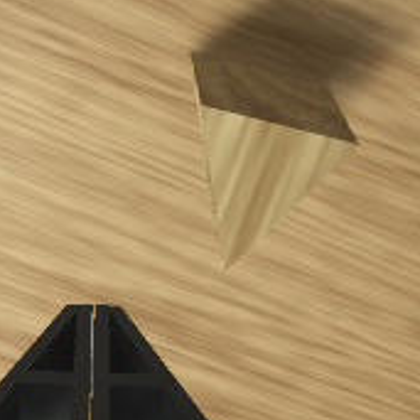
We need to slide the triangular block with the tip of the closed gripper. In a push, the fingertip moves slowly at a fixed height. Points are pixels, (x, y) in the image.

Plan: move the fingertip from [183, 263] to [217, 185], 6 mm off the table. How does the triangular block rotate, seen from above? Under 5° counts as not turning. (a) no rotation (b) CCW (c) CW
a
